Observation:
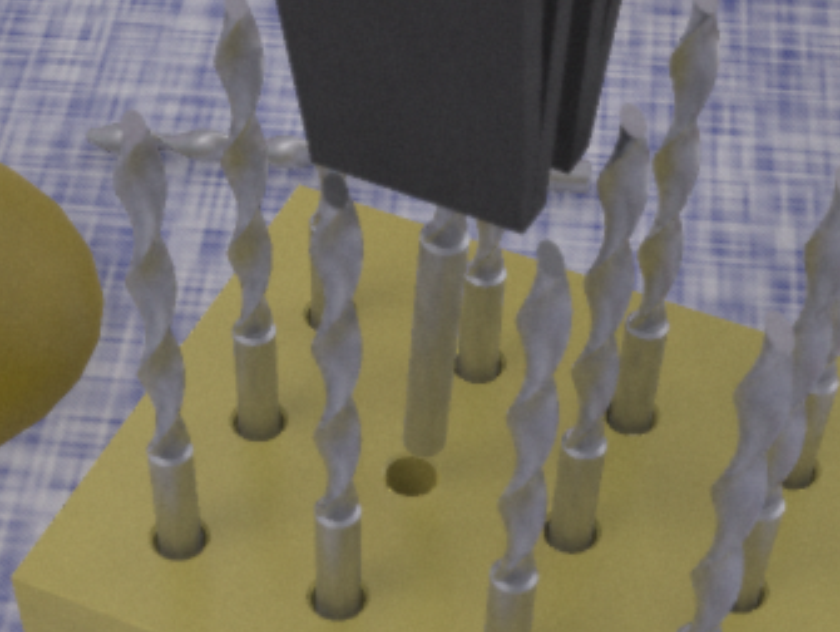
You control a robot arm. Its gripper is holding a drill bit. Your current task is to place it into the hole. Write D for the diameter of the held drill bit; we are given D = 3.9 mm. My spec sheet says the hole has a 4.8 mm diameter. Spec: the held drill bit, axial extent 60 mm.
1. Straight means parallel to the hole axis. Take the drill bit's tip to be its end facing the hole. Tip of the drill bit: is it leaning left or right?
Left.
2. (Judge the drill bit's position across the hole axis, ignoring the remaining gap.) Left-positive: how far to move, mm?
1.0 mm
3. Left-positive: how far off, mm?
-1.0 mm
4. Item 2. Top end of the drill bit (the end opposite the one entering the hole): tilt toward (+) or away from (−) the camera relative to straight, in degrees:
5.7°
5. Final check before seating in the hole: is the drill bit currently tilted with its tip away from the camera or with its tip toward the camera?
It is tilted with its tip 5.7° away from the camera.
